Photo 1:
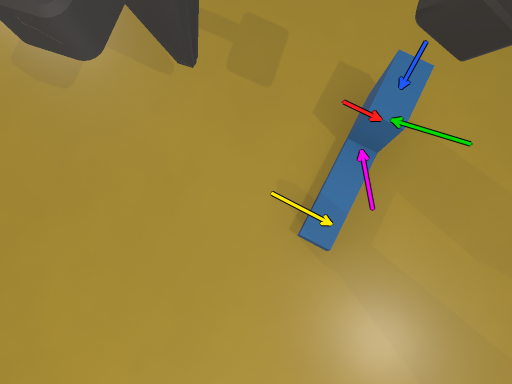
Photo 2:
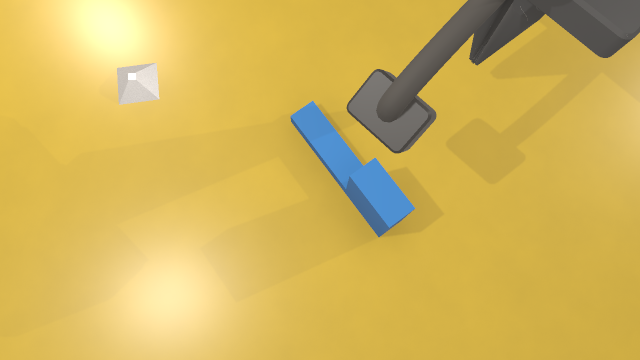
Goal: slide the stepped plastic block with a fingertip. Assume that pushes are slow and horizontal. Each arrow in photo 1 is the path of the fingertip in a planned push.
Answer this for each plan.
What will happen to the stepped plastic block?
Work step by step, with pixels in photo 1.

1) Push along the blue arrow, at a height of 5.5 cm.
Center of mass: (369, 135)
Path: (425, 42) to (401, 87)
The line of the push goes through the center of mass.
That leaves almost no lever to turn it.
Answer: It slides along with almost no turn.
